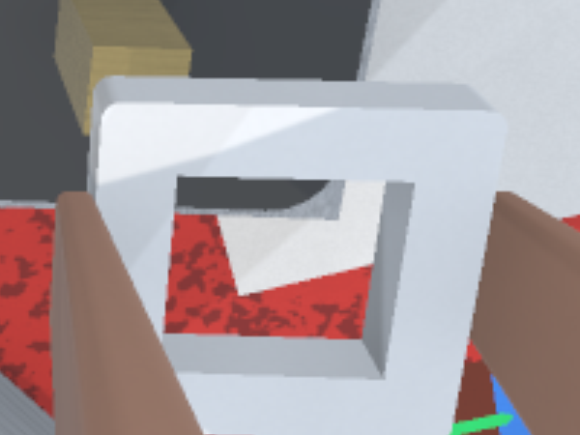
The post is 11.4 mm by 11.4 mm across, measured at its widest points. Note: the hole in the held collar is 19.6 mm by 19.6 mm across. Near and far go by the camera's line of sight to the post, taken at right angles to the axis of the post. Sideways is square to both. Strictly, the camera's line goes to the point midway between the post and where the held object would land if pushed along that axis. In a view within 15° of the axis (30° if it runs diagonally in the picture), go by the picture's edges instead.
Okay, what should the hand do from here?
Swing the held collar's back end 3° right, pivoting on its leading end. Roll it 3° clockwise, as seen from its back end. Move the held collar 4.0 mm left and 2.9 mm toward the camera. Then guide it straight on.
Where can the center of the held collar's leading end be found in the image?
(265, 244)
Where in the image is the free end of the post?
(137, 93)
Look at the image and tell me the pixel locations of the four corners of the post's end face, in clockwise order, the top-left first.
(93, 45), (192, 49), (179, 139), (83, 135)
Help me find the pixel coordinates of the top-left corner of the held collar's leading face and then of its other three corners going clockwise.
(93, 74), (479, 82), (424, 401), (73, 389)
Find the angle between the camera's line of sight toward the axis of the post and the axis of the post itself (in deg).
28°
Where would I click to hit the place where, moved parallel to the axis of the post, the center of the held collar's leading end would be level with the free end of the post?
(179, 97)
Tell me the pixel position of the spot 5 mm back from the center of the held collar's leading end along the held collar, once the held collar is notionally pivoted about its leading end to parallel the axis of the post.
(283, 275)
